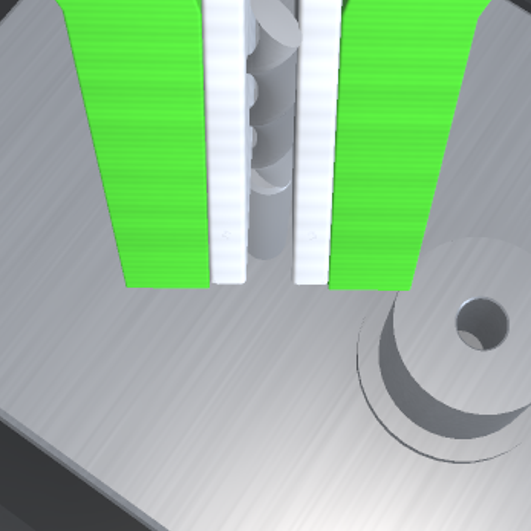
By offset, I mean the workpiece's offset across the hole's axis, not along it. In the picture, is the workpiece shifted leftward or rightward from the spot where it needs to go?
It's shifted leftward.
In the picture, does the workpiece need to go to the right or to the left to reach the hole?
It needs to go to the right.
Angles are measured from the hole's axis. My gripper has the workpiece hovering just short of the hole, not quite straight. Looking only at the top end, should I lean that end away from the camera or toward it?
Away from the camera.
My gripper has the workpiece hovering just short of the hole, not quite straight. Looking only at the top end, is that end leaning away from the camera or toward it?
Toward the camera.
